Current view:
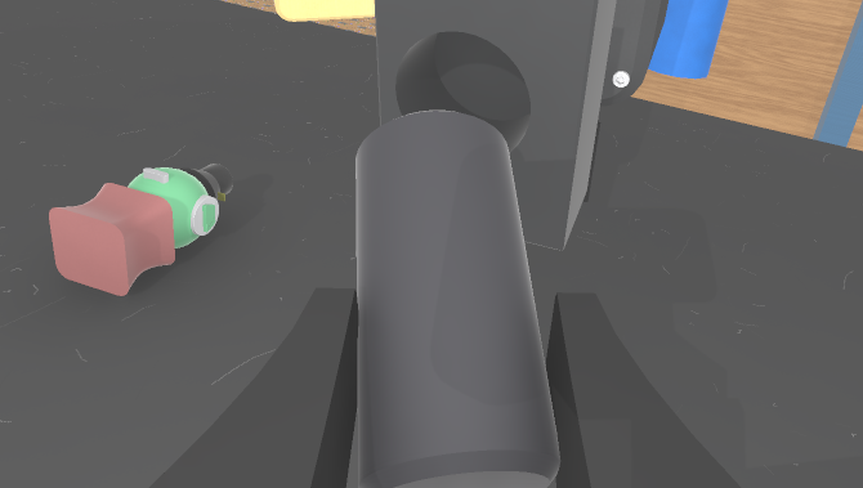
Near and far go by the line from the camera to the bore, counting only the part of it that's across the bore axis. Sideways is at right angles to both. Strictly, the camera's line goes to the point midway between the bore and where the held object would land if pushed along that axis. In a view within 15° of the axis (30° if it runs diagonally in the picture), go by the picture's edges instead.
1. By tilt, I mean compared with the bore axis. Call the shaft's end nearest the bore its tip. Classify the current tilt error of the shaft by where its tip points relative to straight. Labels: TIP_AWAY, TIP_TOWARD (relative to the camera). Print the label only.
TIP_TOWARD
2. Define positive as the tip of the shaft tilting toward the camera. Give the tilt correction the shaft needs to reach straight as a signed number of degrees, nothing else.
-5
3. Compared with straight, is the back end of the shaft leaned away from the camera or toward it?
Away from the camera
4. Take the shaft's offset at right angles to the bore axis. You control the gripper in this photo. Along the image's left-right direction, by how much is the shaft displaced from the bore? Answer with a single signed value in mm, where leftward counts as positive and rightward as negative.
-2 mm
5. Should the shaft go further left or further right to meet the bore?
left
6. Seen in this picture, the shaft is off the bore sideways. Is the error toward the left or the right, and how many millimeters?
Toward the right, 2 mm
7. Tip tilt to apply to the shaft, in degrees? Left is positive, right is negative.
-33°
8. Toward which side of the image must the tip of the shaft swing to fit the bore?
Right
